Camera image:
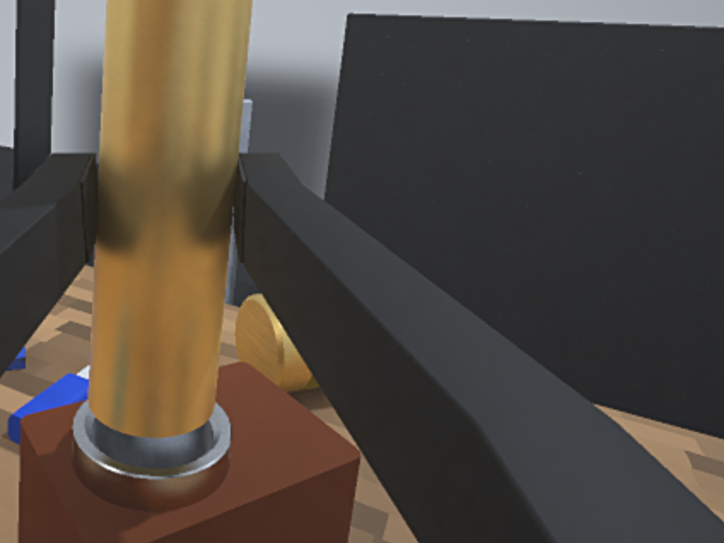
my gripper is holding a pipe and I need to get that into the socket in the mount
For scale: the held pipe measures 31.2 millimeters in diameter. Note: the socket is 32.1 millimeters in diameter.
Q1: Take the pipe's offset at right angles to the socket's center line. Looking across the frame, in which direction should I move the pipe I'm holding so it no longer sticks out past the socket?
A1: To the right.
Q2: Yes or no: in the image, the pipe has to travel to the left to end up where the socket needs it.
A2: No
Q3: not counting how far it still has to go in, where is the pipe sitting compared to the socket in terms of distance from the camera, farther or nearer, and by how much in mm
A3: nearer, 7.7 mm
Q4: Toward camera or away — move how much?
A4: 7.7 mm away from the camera.
